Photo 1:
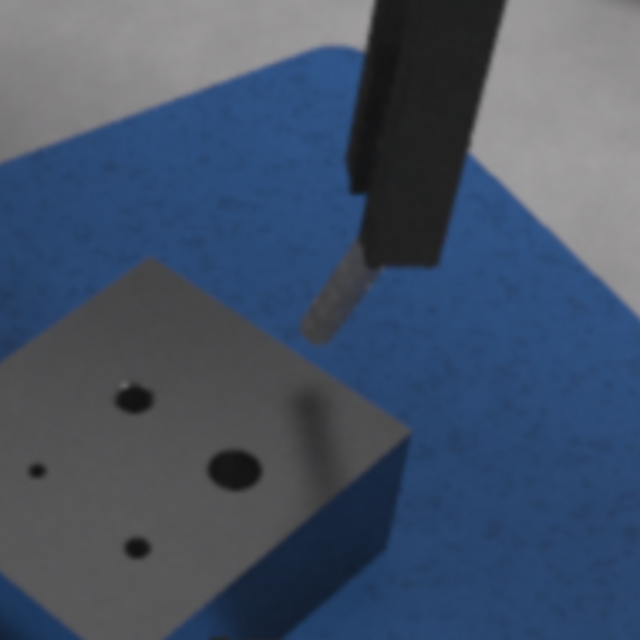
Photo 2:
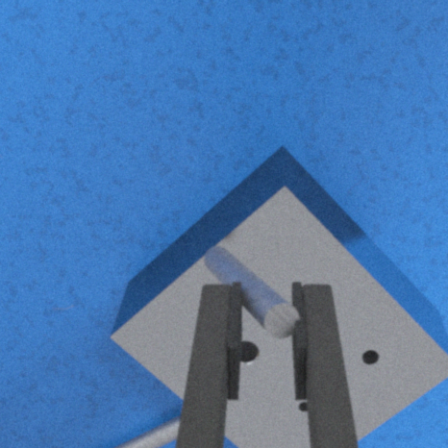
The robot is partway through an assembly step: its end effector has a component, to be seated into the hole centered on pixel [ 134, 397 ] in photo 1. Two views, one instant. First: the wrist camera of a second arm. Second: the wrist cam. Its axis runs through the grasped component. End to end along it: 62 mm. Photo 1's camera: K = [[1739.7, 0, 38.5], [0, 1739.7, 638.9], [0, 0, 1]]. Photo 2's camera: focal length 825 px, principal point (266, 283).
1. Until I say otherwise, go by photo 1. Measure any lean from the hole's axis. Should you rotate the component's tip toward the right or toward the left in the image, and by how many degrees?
Toward the right, 15°
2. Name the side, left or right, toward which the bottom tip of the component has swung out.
left
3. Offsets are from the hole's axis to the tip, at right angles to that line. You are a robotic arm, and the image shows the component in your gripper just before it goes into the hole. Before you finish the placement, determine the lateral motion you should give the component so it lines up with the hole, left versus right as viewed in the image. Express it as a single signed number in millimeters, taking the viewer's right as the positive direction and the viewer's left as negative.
-34.2 mm
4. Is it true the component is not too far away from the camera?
No
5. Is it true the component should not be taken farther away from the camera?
Yes
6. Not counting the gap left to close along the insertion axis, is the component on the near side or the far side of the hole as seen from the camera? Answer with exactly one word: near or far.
far
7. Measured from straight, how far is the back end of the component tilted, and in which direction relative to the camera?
14°, toward the camera
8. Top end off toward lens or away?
toward
